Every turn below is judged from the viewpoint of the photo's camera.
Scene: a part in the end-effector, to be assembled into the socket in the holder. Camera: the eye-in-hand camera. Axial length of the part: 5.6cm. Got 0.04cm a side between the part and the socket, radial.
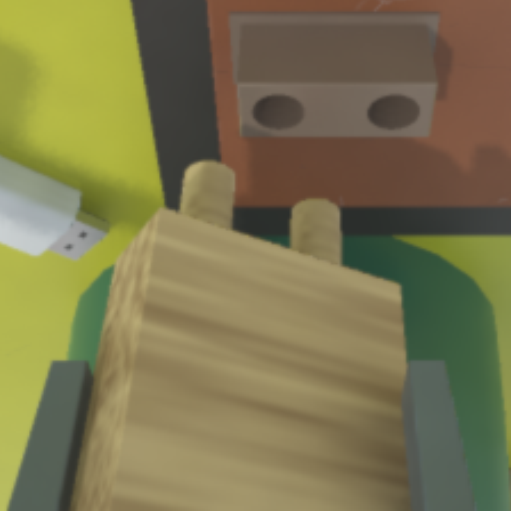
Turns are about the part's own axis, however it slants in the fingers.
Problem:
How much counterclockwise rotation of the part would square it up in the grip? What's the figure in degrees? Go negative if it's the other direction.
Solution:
29.9
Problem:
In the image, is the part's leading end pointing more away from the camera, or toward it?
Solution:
away
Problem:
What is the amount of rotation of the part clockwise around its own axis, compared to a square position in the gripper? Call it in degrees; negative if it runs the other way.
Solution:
29.9
